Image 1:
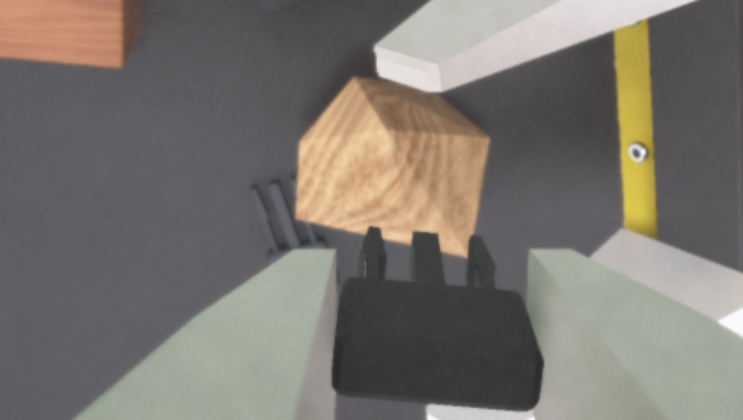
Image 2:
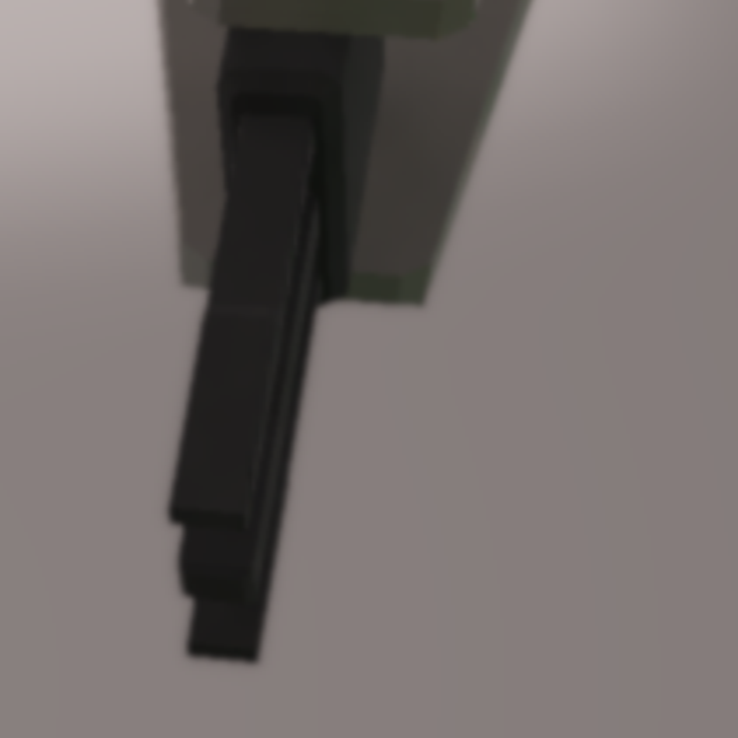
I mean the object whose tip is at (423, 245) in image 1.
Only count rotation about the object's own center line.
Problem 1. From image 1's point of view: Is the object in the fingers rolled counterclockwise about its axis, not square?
no
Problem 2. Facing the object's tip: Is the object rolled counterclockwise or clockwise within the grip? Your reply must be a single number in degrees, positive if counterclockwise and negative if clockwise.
+5
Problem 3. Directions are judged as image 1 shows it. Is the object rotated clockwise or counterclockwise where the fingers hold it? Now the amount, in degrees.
clockwise, 5°
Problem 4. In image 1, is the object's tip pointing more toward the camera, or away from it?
away
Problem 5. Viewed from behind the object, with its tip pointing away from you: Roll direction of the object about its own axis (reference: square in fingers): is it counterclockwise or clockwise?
clockwise
